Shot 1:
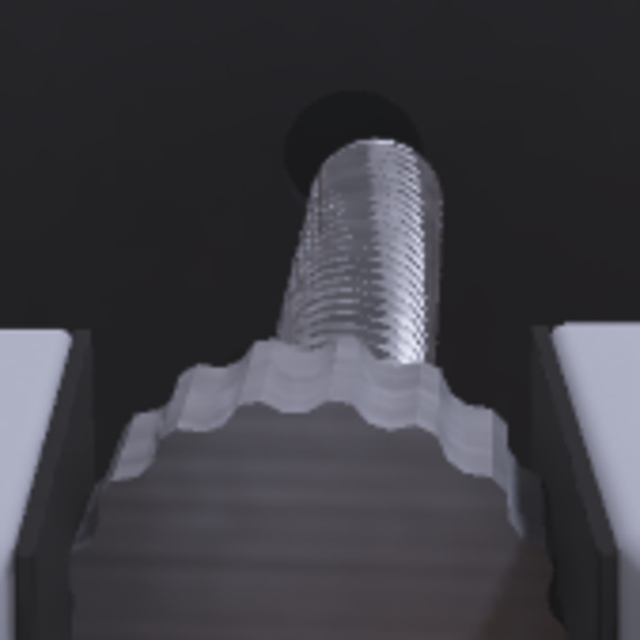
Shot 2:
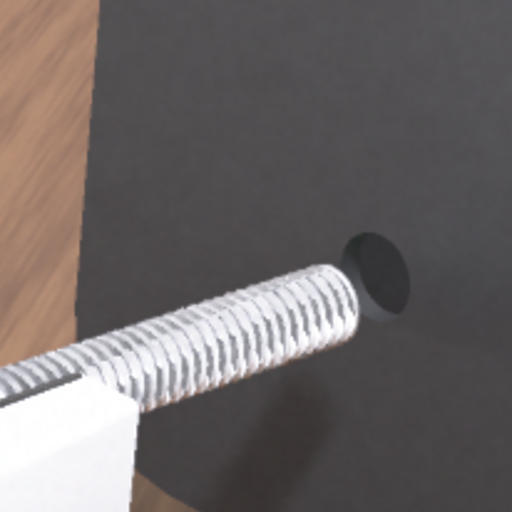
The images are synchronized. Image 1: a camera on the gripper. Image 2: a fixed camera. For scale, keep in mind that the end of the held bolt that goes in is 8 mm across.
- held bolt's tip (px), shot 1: [377, 201]
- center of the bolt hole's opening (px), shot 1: [353, 160]
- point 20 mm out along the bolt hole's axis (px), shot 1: [363, 262]
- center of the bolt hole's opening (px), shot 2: [375, 276]
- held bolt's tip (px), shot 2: [332, 303]
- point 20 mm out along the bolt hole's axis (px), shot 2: [233, 328]
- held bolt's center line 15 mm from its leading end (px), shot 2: [213, 343]
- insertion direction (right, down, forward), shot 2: [0.66, -0.33, 0.68]
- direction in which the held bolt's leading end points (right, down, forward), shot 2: [0.72, -0.32, 0.62]
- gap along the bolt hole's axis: 7.4 mm
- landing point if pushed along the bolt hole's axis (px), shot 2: [383, 285]
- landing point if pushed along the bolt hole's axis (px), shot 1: [372, 166]
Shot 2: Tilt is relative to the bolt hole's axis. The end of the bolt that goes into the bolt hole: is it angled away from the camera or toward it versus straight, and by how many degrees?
Toward the camera, 5°
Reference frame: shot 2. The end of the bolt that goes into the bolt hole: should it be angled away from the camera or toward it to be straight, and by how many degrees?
Away from the camera, 5°
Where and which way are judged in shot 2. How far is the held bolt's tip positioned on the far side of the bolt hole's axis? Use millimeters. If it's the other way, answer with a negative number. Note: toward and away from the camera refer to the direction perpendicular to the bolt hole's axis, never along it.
-0.7
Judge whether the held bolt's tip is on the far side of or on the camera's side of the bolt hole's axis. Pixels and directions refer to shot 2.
camera's side
